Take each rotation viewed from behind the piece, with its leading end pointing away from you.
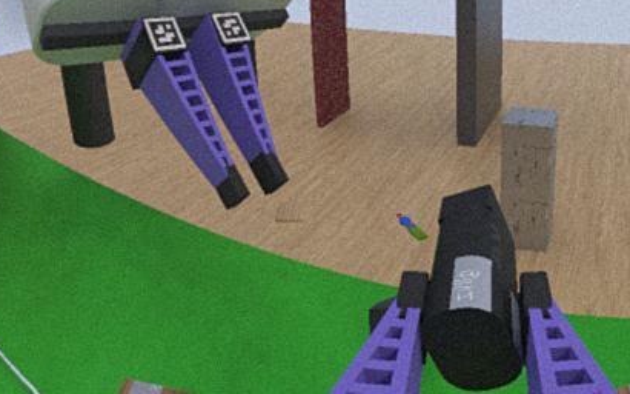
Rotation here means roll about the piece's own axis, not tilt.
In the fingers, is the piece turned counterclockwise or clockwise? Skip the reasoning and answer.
counterclockwise

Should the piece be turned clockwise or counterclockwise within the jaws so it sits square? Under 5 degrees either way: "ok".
clockwise
